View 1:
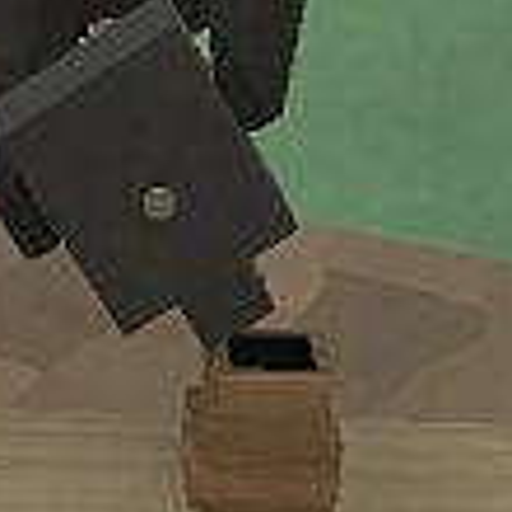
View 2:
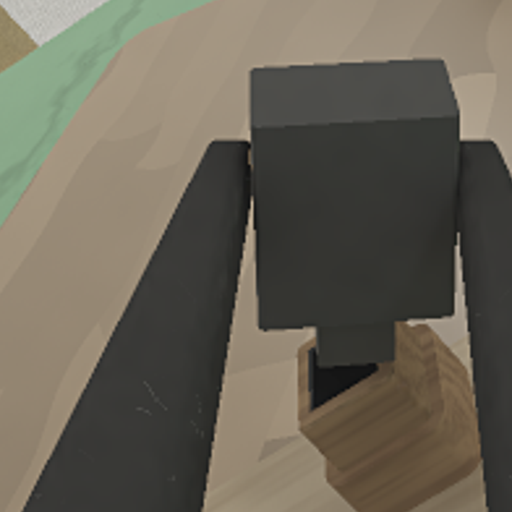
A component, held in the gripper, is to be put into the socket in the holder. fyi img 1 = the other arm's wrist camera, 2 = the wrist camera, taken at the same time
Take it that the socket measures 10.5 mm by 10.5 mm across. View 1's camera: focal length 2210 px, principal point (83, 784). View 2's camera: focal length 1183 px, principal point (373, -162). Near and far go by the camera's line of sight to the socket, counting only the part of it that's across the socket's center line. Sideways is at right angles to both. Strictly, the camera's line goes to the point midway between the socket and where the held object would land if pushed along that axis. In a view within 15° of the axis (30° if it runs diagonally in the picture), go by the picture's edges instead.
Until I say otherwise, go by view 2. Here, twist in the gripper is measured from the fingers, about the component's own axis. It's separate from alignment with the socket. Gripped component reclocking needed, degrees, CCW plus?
-6°

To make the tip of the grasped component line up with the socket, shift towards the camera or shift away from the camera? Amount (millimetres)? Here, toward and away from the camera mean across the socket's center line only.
3.9 mm away

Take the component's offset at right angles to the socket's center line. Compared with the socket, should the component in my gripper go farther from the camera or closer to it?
It should go farther from the camera.

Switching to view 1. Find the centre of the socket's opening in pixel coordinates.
(270, 351)

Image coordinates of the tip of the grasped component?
(236, 315)

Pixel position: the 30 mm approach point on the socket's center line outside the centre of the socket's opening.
(295, 118)

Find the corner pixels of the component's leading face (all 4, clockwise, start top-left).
(200, 320), (264, 281), (274, 310), (208, 350)

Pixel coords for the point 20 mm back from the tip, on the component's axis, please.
(157, 187)

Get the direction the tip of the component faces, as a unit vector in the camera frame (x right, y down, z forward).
[0.53, 0.68, 0.51]

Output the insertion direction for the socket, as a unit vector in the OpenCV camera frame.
[-0.05, 0.82, 0.57]

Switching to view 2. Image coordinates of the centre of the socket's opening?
(341, 360)

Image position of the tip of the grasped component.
(353, 337)

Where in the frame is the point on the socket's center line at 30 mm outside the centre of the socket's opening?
(207, 216)

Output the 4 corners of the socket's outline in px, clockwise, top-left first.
(309, 351), (370, 313), (375, 369), (311, 409)

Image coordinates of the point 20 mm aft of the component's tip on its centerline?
(352, 212)

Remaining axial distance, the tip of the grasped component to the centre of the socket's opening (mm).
3.8 mm

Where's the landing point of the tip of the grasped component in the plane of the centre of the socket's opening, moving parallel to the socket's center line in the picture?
(369, 355)

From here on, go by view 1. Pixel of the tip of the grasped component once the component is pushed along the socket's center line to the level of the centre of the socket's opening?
(234, 343)
